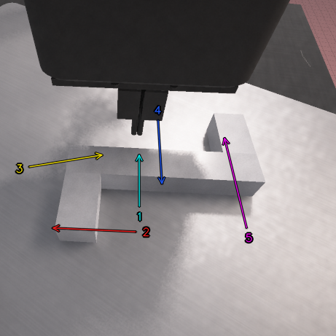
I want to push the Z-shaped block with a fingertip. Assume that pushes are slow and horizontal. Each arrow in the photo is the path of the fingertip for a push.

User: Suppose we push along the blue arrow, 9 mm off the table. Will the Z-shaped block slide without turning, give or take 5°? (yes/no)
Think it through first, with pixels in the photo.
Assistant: The push goes from [158, 120] to [161, 183].
In the photo, it goes mostly down.
The center of mass is at [161, 170].
The push's line passes through the center of mass.
Pushing down, through the center of mass, slides it with almost no turn.
Answer: yes
